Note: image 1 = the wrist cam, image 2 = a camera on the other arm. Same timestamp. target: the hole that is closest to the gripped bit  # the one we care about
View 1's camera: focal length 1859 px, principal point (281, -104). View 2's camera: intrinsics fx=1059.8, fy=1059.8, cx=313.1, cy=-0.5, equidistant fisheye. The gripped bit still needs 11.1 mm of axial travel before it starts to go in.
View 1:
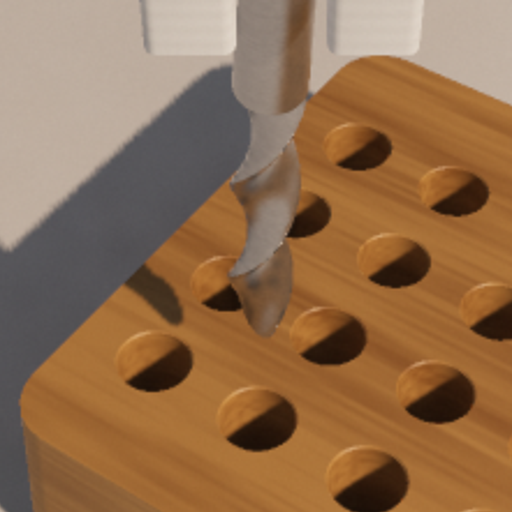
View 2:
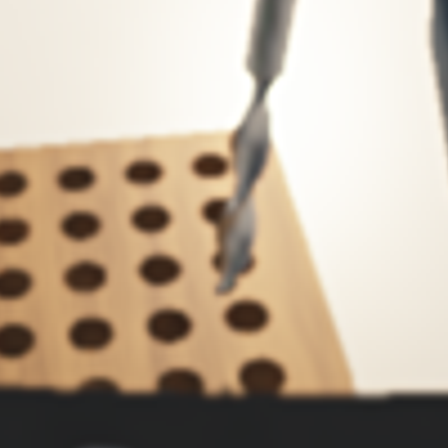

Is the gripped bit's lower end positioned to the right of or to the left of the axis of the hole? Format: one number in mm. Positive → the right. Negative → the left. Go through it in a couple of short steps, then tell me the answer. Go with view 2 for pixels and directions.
Bottom at (226, 286), hole at (246, 316)
Gap along the axis ≈ 11.1 mm
Pushed straight in, it lands at (227, 330)
Its miss has a component of 19.8 px to the left
Scale that way ≈ 5.95 px/mm
Offset = 19.8 / 5.95 = 3.3 mm
=> -3.3
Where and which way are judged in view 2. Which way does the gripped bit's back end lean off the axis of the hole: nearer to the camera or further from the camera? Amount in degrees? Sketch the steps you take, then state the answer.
If it were straight, the gripped bit would be seen about 43° from end-on
It's seen about 53° from end-on
Its back end leans 53 - 43 = 10° further from the camera, so its bottom points nearer to the camera
=> Further, 10°
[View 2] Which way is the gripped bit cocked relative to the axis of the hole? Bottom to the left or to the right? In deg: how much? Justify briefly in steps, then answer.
Bottom at (226, 286)
30 mm back along its center line: (254, 123)
If it were straight, that would be at (227, 142)
The difference has a component of 27.1 px to the right
At about 6.93 px/mm, that's 27.1 / 6.93 = 3.9 mm
Its back end leans asin(3.9 / 30) = 7° that way, so its bottom points to the left
=> Left, 7°
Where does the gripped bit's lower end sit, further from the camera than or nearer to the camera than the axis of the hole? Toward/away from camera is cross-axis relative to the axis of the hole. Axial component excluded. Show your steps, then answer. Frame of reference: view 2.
View 2: bottom at (226, 286), hole at (246, 316)
View 1: bottom at (258, 309), hole at (257, 418)
Let g be the gap along the axis, d the offset away from view 2's camera, and s the offset to the right in view 2
s ≈ -3.3 mm
In view 2 it looks 4.8 mm out along the axis: 0.66 g + 0.76 d + 0.01 s = 4.8
In view 1 it looks 10.5 mm out along the axis: 0.63 g - 0.56 d - 0.54 s = 10.5
Solving: g = 11.0 mm, d = -3.2 mm
=> Nearer
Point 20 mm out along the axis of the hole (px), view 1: (255, 283)
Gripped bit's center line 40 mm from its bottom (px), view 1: (271, 75)
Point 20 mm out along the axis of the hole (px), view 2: (248, 233)
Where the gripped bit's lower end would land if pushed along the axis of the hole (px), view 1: (258, 382)
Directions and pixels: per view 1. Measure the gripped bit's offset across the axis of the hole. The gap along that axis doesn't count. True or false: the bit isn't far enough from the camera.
False
